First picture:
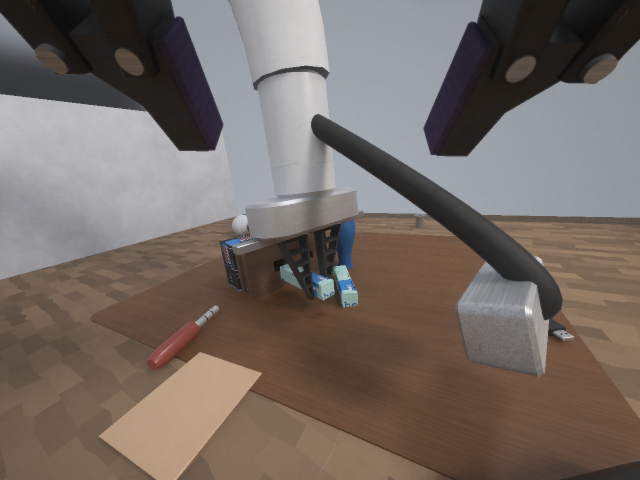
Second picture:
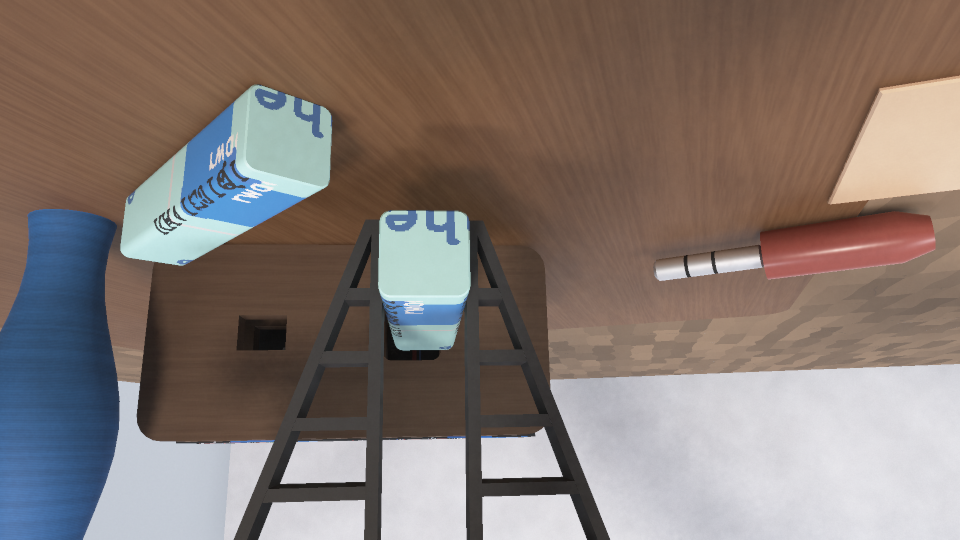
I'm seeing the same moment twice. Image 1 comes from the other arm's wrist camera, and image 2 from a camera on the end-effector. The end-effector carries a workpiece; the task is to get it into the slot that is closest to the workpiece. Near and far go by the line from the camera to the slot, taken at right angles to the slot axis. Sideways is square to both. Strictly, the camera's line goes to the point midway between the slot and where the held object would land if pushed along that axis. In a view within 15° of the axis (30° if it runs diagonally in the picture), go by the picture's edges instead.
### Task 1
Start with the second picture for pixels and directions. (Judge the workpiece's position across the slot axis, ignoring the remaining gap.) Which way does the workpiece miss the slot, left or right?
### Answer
right

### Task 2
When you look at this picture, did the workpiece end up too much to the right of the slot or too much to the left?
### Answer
right
